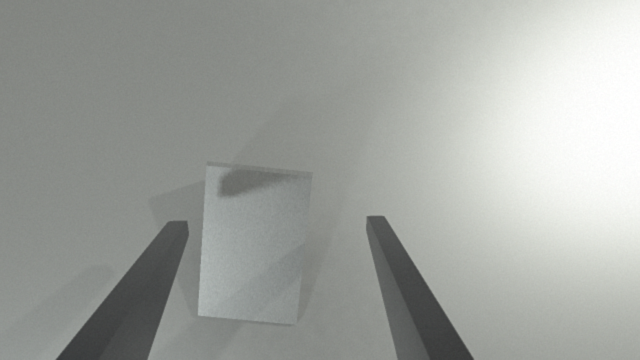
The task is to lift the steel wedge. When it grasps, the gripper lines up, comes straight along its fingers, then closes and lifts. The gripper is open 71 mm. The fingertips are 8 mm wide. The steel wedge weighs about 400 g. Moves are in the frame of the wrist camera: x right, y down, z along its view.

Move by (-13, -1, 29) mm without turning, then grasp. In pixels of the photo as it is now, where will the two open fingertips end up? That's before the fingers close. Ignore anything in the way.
(179, 218) and (331, 214)

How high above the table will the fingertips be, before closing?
9 mm

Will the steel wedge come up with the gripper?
Yes.

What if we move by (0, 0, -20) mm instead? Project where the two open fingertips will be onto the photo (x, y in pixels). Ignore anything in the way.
(169, 233) and (372, 228)

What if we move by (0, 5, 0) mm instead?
(188, 240) and (366, 235)

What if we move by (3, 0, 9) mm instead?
(200, 224) and (370, 220)

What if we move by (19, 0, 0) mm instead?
(236, 227) and (413, 222)

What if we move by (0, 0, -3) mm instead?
(186, 228) and (367, 223)

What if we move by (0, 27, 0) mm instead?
(188, 296) and (366, 290)
